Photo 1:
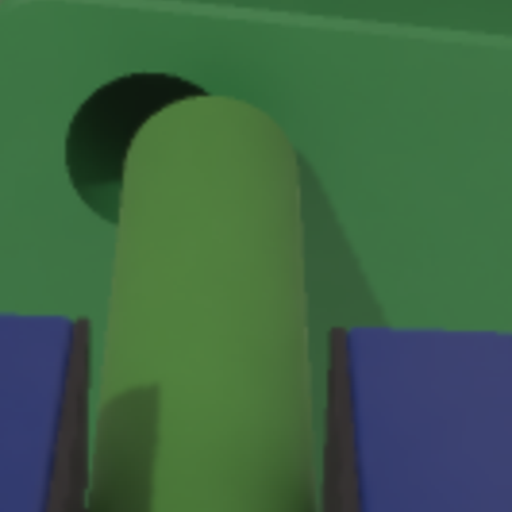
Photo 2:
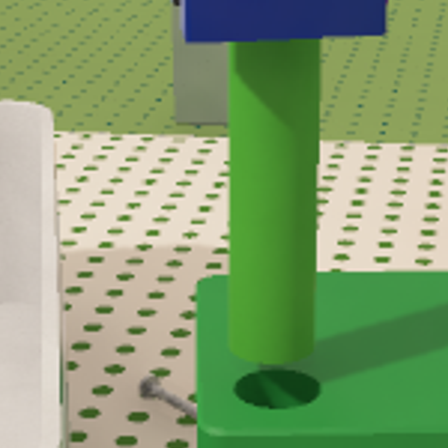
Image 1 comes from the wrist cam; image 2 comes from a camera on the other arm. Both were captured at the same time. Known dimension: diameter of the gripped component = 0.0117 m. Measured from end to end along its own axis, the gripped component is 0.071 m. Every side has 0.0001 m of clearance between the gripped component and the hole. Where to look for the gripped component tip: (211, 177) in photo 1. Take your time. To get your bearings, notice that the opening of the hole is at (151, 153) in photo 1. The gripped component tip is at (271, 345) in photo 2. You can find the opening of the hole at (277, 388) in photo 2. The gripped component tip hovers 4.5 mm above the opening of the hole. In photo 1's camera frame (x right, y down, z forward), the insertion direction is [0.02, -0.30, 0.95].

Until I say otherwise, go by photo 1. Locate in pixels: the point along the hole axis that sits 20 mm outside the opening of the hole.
(138, 276)

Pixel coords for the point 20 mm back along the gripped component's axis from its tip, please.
(207, 311)

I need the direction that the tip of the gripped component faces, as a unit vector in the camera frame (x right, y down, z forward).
[0.01, -0.31, 0.95]

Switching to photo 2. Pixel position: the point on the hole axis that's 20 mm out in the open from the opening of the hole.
(277, 251)

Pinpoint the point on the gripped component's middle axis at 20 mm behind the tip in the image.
(273, 208)

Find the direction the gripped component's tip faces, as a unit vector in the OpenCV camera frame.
[0.02, 0.92, 0.39]

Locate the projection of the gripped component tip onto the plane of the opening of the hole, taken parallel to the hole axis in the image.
(271, 375)

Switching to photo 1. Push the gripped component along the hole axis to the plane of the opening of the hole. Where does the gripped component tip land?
(212, 152)

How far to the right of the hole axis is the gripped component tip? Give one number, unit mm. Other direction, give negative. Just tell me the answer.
4.2

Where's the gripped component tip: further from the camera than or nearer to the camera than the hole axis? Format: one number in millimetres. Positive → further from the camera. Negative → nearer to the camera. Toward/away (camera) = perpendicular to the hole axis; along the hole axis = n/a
-0.4

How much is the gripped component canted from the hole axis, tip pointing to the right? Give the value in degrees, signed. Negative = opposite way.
0

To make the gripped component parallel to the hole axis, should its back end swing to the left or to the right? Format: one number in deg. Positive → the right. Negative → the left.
0
